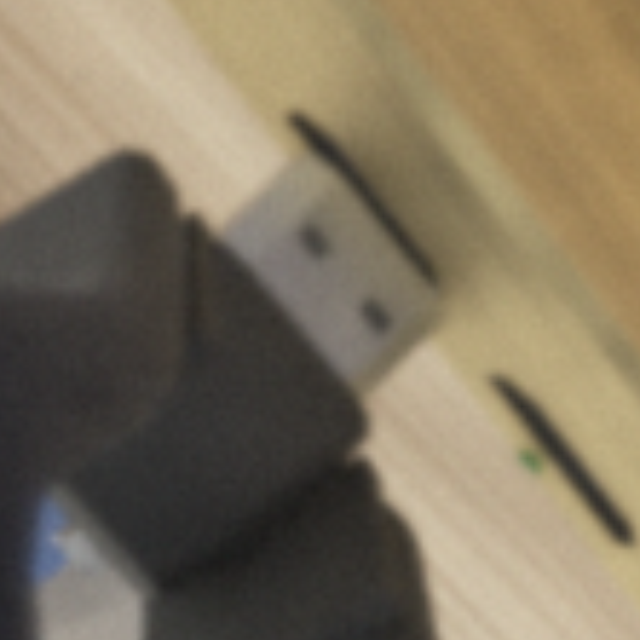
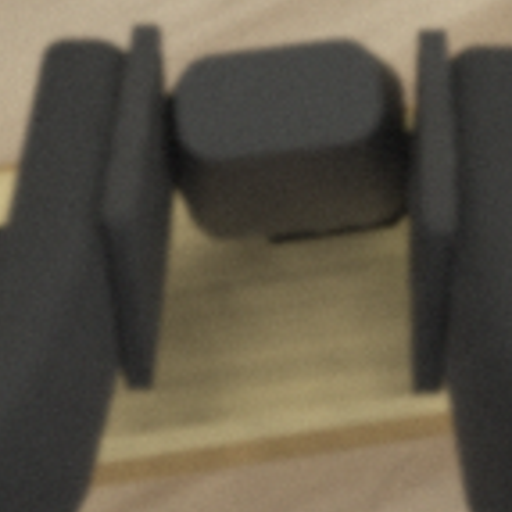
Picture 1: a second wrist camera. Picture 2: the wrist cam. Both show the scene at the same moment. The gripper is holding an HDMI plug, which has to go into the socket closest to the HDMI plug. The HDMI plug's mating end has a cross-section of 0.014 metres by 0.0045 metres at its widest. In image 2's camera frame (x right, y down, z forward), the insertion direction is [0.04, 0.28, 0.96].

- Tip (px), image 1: (378, 235)
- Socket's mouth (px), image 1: (366, 202)
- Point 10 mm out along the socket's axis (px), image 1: (251, 304)
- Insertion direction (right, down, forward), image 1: [0.73, -0.65, 0.23]
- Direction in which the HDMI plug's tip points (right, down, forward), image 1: [0.70, -0.67, 0.22]
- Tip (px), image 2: (304, 206)
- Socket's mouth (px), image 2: (330, 205)
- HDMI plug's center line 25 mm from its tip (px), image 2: (279, 103)
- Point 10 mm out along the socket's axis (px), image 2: (328, 169)
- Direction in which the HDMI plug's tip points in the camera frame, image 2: [0.07, 0.28, 0.96]
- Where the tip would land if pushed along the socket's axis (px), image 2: (305, 208)
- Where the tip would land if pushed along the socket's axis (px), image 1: (386, 228)
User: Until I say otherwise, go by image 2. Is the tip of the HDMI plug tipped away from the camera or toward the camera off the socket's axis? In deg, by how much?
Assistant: 0°
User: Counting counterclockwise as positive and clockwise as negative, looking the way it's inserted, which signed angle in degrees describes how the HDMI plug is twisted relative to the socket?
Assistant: -2°
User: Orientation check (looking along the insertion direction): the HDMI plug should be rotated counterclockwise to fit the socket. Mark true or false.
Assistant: True
